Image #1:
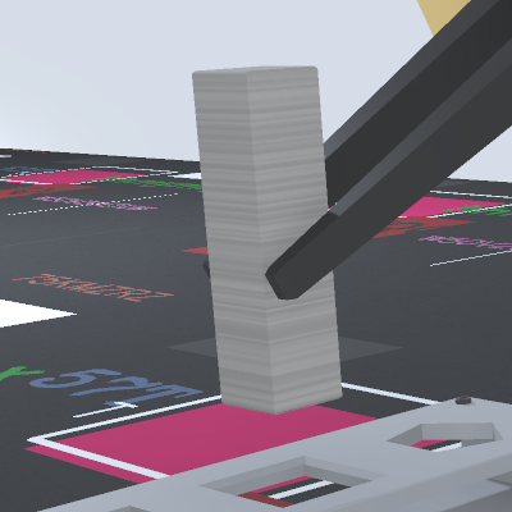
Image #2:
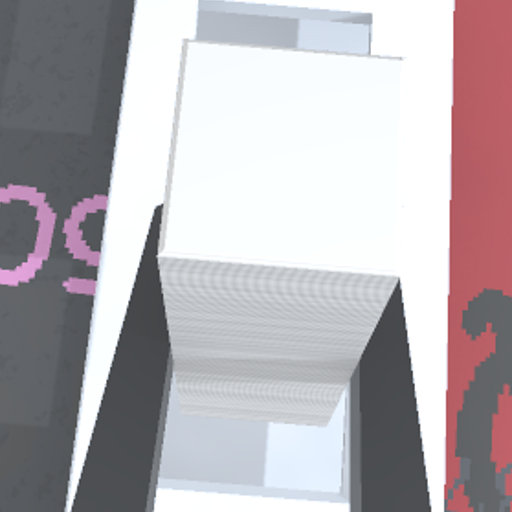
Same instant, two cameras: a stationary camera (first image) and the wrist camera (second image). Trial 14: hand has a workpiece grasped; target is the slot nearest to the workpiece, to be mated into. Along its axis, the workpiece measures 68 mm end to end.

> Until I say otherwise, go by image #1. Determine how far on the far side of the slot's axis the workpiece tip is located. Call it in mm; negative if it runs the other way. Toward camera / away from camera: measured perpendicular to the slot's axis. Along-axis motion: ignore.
-0.8
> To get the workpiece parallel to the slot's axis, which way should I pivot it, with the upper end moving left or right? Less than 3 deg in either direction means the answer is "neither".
neither
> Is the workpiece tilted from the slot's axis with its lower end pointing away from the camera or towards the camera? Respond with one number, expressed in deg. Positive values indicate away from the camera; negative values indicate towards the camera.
0
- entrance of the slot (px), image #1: [294, 480]
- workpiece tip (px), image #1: [282, 401]
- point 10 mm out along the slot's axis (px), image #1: [290, 434]
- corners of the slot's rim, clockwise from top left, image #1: [207, 485], [303, 458], [380, 475], [284, 505]
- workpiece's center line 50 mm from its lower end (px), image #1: [262, 159]
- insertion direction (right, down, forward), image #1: [0.03, 0.98, 0.21]
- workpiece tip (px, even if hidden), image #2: [259, 349]
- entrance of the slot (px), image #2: [254, 385]
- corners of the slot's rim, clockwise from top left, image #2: [171, 286], [352, 301], [343, 491], [149, 476]
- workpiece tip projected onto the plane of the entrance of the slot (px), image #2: [255, 375]
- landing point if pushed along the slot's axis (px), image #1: [288, 481]
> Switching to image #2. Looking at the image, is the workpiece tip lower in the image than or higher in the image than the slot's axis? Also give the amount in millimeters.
higher, 1.3 mm
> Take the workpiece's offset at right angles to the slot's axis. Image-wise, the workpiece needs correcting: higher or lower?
Lower
